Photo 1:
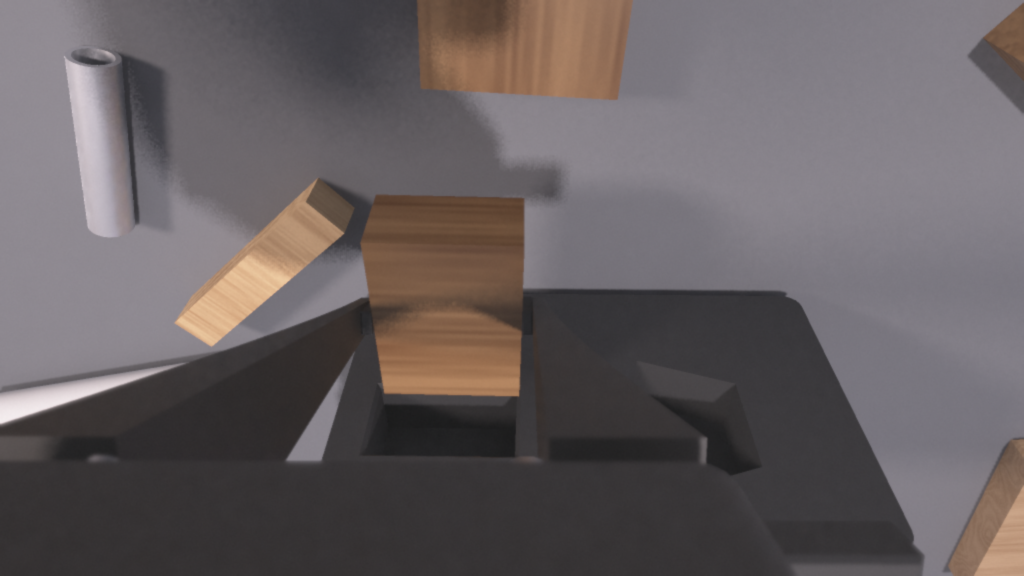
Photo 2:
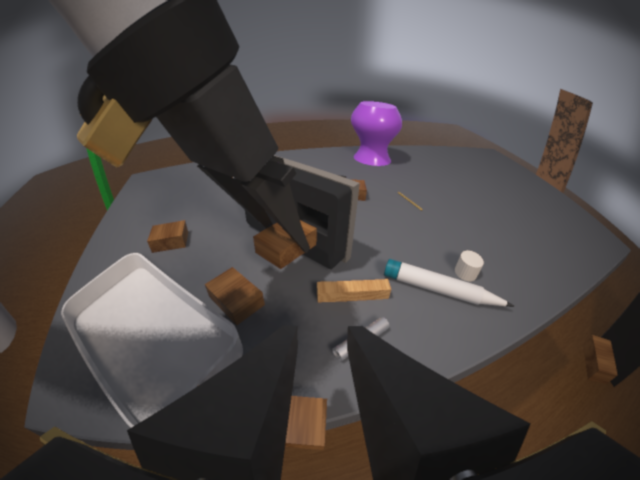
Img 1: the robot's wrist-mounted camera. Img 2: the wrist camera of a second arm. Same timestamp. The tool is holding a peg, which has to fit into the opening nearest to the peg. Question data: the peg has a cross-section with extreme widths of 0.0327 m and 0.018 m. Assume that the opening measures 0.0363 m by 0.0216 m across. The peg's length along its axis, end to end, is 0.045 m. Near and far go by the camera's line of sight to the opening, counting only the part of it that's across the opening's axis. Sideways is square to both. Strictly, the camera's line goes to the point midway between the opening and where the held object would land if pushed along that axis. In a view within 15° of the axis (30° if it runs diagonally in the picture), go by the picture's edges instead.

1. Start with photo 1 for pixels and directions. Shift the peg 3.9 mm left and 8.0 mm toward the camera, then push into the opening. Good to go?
Yes. It's already straight, so go ahead.
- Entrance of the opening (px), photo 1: (444, 418)
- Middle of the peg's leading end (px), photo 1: (454, 367)
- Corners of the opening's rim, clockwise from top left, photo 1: (380, 385), (517, 387), (515, 454), (363, 452)
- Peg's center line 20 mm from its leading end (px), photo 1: (451, 308)
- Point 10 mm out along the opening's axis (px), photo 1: (441, 391)
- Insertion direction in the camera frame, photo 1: [0.01, 0.79, 0.62]
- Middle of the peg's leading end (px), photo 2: (302, 229)
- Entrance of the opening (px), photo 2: (311, 218)
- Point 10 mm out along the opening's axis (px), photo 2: (304, 223)
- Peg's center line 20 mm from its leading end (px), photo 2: (287, 239)
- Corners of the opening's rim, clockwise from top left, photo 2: (296, 202), (327, 215), (326, 235), (297, 221)
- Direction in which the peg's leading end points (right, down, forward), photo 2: [0.63, -0.44, 0.64]
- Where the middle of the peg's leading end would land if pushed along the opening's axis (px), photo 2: (309, 225)
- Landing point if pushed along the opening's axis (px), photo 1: (457, 393)
